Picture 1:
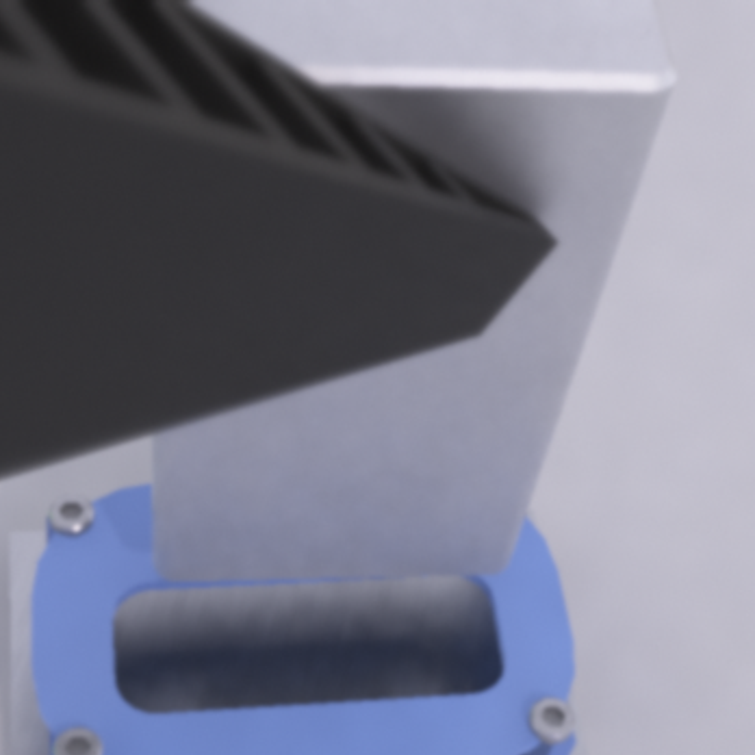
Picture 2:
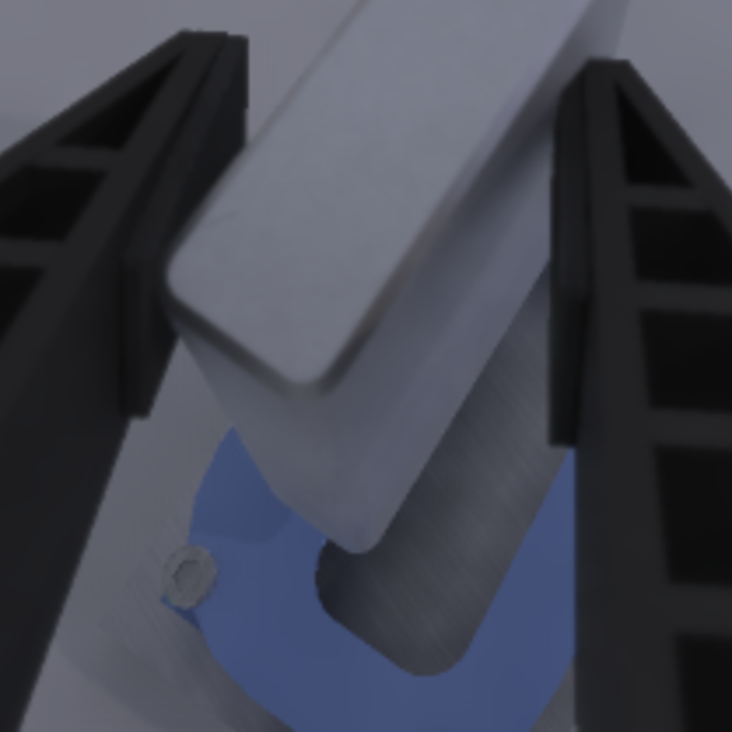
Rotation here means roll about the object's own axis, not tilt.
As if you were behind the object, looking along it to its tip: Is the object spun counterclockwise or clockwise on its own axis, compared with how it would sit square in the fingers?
Clockwise

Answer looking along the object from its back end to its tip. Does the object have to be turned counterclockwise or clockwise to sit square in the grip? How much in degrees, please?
Counterclockwise, 29°

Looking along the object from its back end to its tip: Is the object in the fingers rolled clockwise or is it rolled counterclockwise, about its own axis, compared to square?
Clockwise
